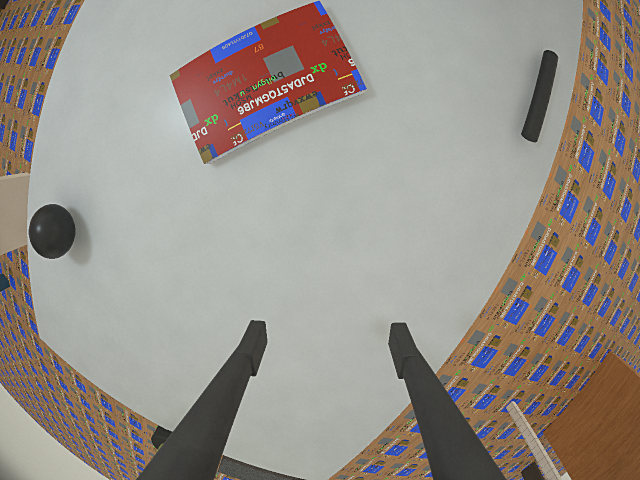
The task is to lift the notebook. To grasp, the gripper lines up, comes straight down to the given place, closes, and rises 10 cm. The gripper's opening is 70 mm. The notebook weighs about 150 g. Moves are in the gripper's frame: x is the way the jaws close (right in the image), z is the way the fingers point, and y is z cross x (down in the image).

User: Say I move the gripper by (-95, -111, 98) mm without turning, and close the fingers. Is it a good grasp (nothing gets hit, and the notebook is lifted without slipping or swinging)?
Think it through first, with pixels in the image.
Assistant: Open fingertips: (185, 149) and (258, 143)
Their height above the table: 9 mm
Way in: a finger hits the notebook at (258, 134).
Answer: No.

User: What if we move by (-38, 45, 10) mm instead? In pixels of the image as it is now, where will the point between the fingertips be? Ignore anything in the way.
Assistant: (271, 376)

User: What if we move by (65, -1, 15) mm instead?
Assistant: (431, 316)
